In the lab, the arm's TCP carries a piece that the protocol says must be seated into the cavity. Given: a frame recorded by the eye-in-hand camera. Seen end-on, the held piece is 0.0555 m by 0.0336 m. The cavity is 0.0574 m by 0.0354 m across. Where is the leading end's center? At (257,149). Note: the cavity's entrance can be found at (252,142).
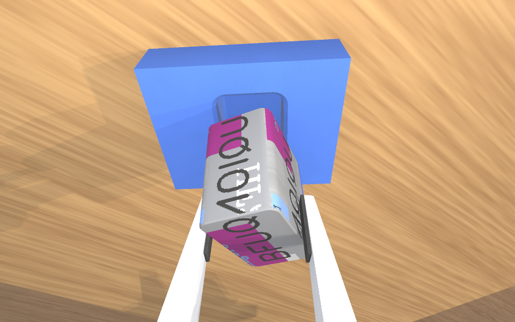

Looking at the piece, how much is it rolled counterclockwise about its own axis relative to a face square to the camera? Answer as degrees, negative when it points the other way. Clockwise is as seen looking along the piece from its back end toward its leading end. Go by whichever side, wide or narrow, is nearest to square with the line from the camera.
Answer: 21

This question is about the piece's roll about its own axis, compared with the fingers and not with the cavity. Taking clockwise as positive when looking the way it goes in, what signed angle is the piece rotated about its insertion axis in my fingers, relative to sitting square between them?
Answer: -23°
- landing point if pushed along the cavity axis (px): (257,141)
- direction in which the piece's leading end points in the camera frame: [-0.04, -0.79, 0.62]

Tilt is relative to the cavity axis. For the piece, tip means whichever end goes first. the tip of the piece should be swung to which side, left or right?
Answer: right

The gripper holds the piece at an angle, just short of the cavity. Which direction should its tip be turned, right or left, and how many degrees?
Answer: Right, 2 degrees
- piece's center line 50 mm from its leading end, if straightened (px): (258,224)
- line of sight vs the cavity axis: 38°
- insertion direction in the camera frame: [0.00, -0.66, 0.75]
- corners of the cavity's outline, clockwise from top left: (214,98), (284,95), (283,176), (227,178)

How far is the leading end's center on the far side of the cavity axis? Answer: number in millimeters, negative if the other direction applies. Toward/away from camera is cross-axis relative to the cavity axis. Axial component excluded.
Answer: 0
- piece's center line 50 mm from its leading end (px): (261,235)

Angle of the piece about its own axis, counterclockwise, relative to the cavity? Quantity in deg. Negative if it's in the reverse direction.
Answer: 20

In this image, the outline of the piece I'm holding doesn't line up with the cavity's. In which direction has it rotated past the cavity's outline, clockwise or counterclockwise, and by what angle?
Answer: Counterclockwise, 20°.

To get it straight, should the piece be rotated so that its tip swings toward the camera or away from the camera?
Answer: Away from the camera

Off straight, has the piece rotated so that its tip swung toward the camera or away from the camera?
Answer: Toward the camera
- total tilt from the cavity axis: 11°
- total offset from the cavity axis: 3 mm
